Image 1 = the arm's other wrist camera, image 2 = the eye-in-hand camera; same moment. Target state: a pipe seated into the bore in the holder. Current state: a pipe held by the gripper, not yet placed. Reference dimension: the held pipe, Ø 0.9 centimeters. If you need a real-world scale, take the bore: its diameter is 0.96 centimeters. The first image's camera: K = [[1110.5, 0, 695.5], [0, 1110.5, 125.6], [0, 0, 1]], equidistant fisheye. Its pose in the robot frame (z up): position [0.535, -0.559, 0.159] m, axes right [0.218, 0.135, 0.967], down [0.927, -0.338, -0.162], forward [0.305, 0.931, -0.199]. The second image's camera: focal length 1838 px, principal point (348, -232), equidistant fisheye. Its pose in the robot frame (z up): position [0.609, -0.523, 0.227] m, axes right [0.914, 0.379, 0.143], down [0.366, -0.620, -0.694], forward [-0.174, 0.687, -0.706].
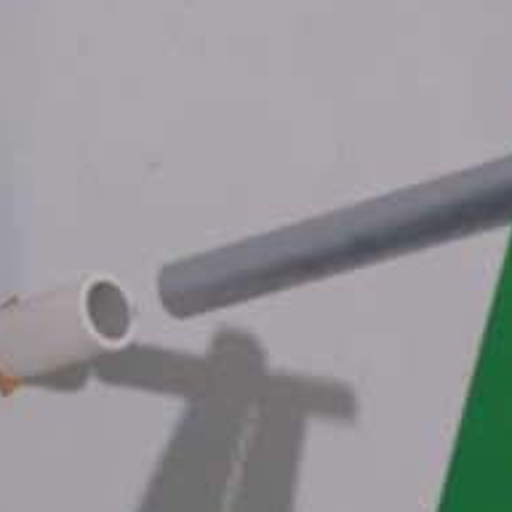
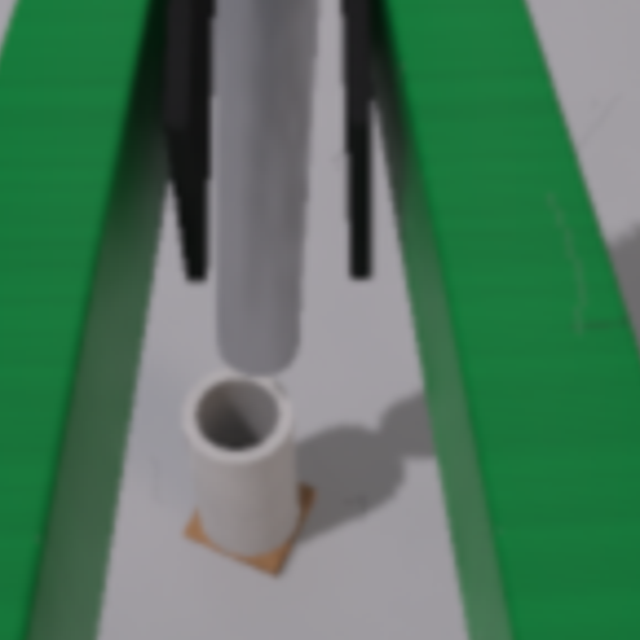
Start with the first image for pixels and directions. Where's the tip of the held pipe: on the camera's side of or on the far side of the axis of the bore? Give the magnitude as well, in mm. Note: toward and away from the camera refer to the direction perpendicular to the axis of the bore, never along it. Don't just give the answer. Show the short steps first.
The first image: tip at (175, 291), bore at (109, 310)
The second image: tip at (258, 343), bore at (237, 414)
Let g be the gap along the axis, d the offset away from the first image's camera, and s the offset downward in the first image
s ≈ 0.6 mm
In the first image it looks 11.1 mm out along the axis: 0.7 g + 0.72 d = 11.1
In the second image it looks 3.2 mm across the axis (right is positive): 0.71 d + 0.7 s = 3.2
Solving: g = 11.8 mm, d = 3.9 mm
Final answer: 3.9 mm to the far side

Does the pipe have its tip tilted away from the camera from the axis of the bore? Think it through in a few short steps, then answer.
If it were straight, the pipe would be seen about 48° from end-on
It's seen about 51° from end-on
Its back end leans 51 - 48 = 3° away from the camera, so its tip points towards the camera
Final answer: No
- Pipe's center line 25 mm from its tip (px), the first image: (302, 252)
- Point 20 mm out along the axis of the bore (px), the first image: (194, 280)
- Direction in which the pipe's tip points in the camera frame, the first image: [-0.94, 0.29, 0.19]
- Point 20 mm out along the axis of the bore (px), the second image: (226, 327)
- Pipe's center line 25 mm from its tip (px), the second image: (261, 212)
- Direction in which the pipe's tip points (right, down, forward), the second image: [-0.05, 0.76, 0.65]
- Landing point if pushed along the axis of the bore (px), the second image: (263, 394)
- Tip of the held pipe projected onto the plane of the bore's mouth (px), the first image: (126, 308)
